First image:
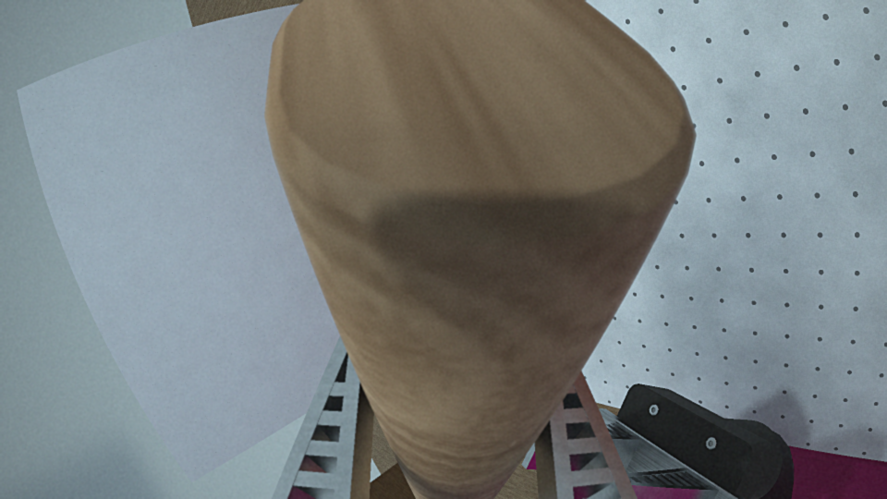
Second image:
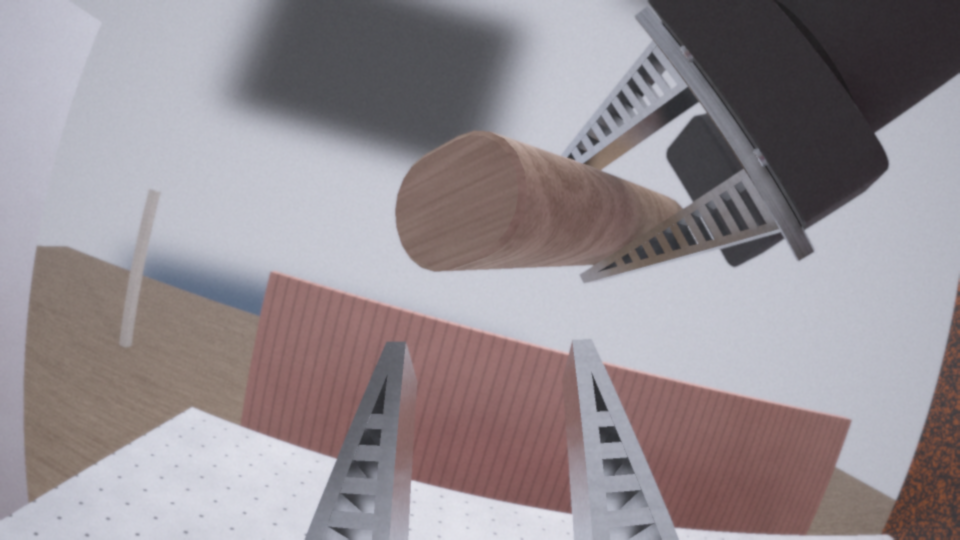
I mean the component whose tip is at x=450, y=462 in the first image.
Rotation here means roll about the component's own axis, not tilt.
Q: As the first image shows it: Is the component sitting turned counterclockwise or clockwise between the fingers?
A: Counterclockwise
